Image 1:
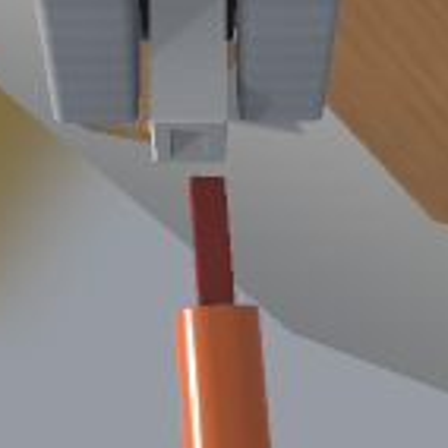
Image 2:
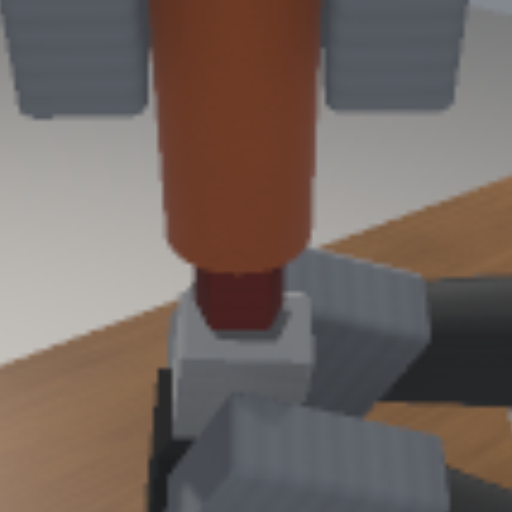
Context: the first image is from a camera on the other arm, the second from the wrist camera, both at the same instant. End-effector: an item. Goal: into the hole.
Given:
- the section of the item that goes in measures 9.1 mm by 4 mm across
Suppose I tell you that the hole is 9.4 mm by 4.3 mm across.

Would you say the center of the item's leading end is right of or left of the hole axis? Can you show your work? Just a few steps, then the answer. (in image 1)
Tip at [206, 183], hole at [188, 143]
Gap along the axis ≈ 4.4 mm
Pushed straight in, it lands at [206, 146]
Its miss has a component of 17.3 px right
Scale that way ≈ 8.7 px/mm
Offset = 17.3 / 8.7 = 2.0 mm
=> Right
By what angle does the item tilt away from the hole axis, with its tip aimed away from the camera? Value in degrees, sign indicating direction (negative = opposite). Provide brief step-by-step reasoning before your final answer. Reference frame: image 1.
Tip at [206, 183]
20 mm back along its center line: [220, 361]
If it were straight, that would be at [209, 359]
The difference has a component of 2.9 px away from the camera
At about 1.44 px/mm, that's 2.9 / 1.44 = 2.0 mm
Its rear end leans asin(2.0 / 20) = 6° that way, so its tip points toward the camera
=> -6
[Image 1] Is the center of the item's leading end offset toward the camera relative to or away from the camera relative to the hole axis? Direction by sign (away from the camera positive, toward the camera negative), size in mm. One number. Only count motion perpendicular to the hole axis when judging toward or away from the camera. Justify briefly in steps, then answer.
Image 1: tip at [206, 183], hole at [188, 143]
Image 2: tip at [240, 314], hole at [246, 324]
Let g be the gap along the axis, d the offset away from image 1's camera, and s the offset to the right in image 1
s ≈ 2.0 mm
In image 1 it looks 4.5 mm out along the axis: 0.94 g + 0.34 d = 4.5
In image 2 it looks -0.8 mm across the axis (right is positive): -0.99 d + 0.16 s = -0.8
Solving: g = 4.4 mm, d = 1.1 mm
=> 1.1
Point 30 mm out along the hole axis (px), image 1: [191, 411]
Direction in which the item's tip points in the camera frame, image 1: [-0.07, -0.97, 0.24]
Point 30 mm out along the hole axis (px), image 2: [278, 130]
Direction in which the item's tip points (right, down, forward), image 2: [-0.01, 0.61, 0.80]
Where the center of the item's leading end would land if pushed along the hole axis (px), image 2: [236, 339]
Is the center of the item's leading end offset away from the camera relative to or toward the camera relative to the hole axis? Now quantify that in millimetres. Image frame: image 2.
Toward, 2.1 mm
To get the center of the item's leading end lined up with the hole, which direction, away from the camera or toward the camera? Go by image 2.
Away
